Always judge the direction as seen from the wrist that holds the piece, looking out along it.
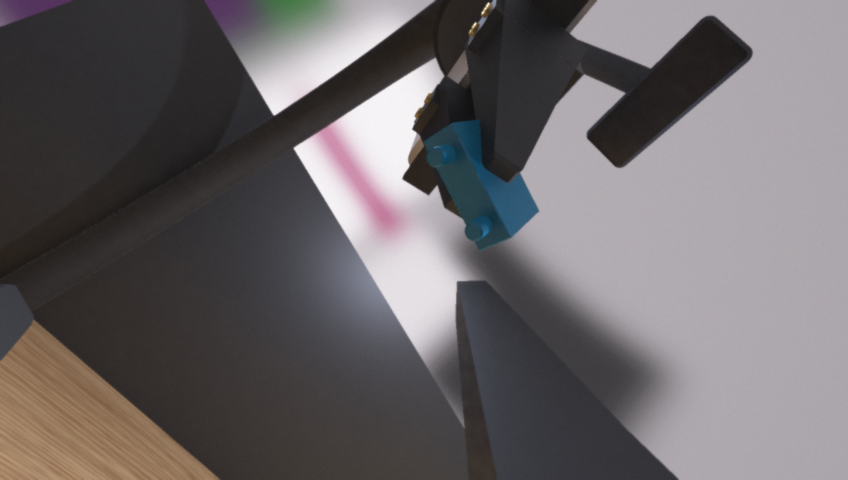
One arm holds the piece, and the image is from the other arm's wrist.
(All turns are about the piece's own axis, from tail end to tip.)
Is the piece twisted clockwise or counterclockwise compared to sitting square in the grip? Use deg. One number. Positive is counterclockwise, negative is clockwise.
17

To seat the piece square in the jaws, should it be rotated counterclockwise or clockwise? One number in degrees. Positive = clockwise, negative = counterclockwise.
17
